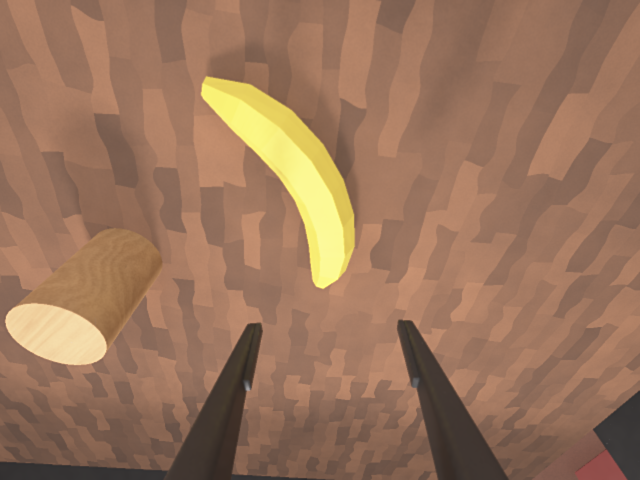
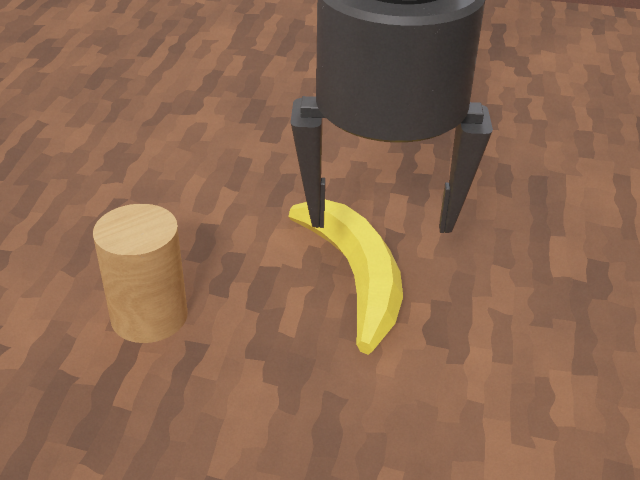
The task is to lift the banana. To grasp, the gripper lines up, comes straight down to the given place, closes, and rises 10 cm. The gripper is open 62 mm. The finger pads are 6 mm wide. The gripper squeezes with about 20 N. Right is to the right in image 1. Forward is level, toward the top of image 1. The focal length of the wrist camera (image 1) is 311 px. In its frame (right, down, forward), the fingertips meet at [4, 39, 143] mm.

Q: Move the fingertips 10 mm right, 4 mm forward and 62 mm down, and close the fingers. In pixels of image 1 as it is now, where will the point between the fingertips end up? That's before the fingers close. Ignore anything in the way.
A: [344, 242]

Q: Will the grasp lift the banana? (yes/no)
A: yes

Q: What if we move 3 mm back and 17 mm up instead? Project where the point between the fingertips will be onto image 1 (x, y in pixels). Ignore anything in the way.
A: [330, 360]

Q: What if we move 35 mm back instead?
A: [328, 371]

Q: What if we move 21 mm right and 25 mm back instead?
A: [369, 359]

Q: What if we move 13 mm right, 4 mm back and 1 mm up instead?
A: [357, 332]

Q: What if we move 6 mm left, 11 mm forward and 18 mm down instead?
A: [317, 280]

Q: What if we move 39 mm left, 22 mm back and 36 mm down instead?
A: [261, 303]

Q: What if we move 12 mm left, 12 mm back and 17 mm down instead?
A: [305, 315]
